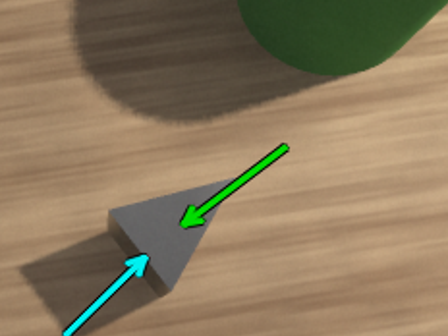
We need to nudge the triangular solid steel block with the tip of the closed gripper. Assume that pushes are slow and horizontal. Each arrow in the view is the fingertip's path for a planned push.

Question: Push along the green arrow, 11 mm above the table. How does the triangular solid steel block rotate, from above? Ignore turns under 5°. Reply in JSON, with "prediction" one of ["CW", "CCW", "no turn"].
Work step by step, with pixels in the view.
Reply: The push goes from (285, 147) to (184, 223).
In the view, it goes mostly left.
The center of mass is at (165, 235). Projected to the push's height, it's at (163, 239).
The push's line passes through the center of mass.
Pushing left, through the center of mass, slides it with almost no turn.
Answer: {"prediction": "no turn"}
